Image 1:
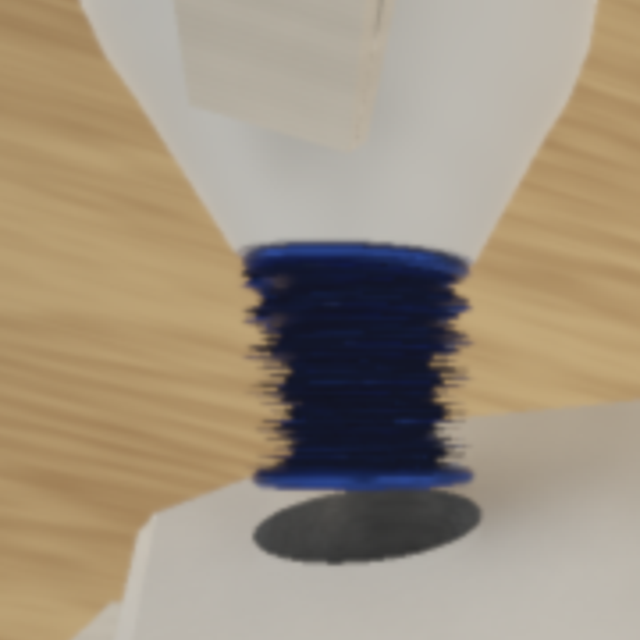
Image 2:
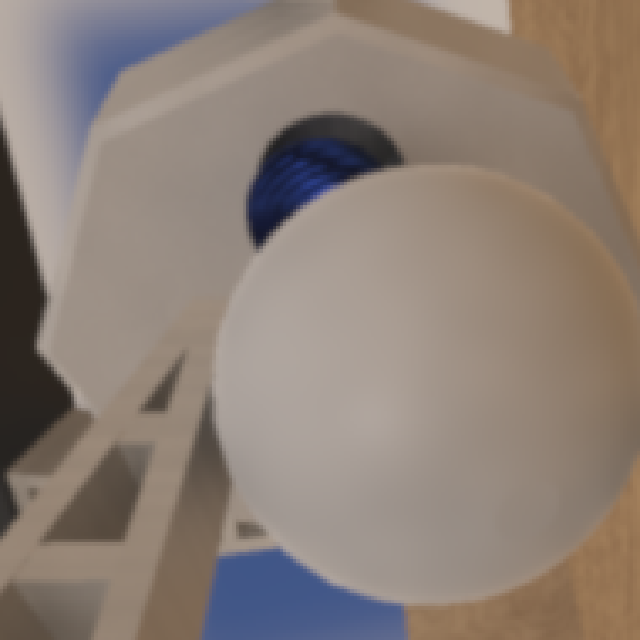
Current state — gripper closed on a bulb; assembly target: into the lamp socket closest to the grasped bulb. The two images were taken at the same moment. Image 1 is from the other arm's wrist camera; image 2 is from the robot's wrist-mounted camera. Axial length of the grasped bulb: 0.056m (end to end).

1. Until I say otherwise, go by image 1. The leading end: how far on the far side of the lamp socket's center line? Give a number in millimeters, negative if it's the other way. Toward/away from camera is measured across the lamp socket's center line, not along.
-2.1
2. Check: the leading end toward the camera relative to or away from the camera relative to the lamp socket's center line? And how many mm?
Toward, 2.1 mm
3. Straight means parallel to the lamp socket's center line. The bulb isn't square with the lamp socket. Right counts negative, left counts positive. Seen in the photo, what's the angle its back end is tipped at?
-5°
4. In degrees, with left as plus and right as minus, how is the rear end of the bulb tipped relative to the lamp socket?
-5°
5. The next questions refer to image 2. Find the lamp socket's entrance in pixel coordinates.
(333, 182)
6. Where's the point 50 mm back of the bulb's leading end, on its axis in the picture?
(491, 458)
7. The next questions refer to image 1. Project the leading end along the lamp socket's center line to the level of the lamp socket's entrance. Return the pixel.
(372, 531)
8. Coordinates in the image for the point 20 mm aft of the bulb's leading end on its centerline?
(357, 218)
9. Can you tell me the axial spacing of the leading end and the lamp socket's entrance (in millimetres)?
3.8 mm
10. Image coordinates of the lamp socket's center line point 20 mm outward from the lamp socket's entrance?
(339, 265)
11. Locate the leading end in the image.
(366, 484)
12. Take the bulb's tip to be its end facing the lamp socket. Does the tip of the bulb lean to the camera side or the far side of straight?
It leans to the camera side, by 15°.
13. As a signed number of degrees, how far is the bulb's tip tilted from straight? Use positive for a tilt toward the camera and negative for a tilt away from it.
+15°
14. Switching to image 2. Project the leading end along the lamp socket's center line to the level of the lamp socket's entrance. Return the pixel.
(316, 189)
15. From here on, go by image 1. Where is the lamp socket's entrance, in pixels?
(370, 522)
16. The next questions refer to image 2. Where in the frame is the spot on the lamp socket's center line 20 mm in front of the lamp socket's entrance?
(334, 263)
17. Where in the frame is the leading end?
(316, 203)
